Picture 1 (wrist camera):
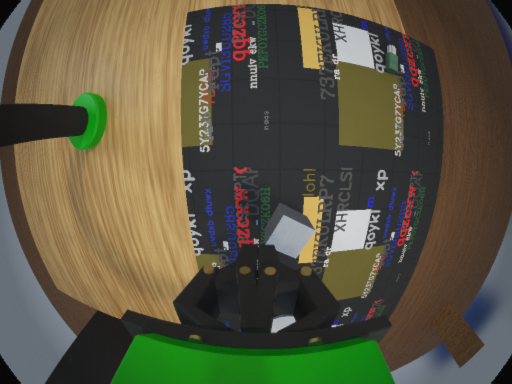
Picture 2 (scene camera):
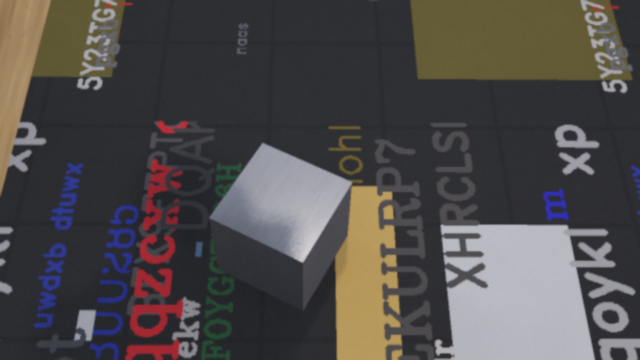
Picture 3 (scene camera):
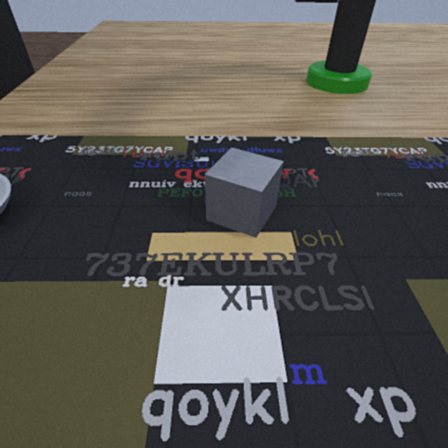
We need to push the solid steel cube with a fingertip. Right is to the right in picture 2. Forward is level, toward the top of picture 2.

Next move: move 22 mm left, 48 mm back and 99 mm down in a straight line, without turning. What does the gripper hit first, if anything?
Nothing
